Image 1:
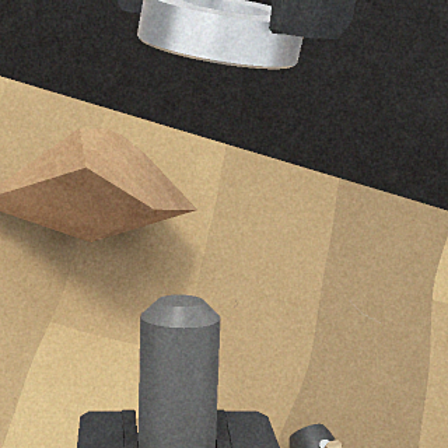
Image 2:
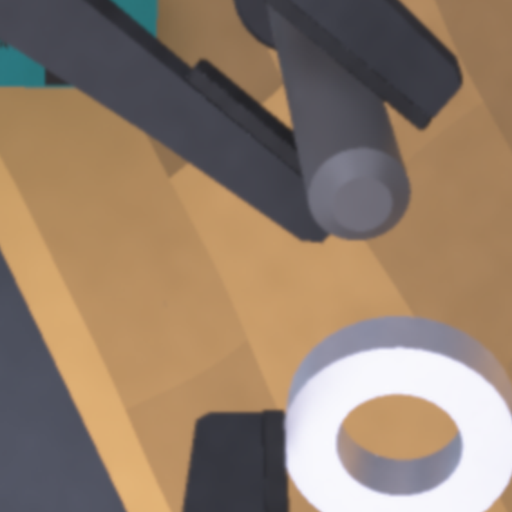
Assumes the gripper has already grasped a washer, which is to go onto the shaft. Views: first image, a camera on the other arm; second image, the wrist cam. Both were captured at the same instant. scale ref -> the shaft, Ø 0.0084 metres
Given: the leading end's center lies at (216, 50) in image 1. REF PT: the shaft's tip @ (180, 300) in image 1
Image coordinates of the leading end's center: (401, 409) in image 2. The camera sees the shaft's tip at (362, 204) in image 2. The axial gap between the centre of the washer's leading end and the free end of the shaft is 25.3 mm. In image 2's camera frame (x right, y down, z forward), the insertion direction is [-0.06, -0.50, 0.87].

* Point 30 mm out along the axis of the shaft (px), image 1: (189, 3)
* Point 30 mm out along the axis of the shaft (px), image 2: (412, 396)
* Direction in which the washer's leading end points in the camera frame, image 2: [0.11, -0.55, 0.83]
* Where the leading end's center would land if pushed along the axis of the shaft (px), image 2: (360, 247)
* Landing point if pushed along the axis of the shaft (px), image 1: (207, 294)

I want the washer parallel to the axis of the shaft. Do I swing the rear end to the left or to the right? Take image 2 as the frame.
Right

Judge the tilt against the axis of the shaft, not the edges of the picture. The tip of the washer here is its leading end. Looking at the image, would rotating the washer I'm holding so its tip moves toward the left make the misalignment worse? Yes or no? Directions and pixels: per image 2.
No

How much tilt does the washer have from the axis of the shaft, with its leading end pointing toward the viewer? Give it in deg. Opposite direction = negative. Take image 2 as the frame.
1

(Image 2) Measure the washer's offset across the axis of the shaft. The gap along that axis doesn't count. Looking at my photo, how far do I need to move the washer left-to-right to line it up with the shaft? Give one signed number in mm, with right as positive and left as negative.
+1 mm

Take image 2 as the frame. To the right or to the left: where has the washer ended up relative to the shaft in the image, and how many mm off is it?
To the left, 1 mm

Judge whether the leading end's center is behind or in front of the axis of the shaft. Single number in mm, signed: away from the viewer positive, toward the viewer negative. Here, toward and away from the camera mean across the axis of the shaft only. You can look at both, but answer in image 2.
4

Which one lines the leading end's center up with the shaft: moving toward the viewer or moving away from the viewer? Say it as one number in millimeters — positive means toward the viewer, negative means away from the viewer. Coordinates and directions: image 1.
3

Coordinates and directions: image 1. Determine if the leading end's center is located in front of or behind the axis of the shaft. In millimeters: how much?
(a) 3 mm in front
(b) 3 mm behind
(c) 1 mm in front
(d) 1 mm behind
b

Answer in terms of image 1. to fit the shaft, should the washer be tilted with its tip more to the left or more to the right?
right

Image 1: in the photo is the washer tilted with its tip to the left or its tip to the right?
left
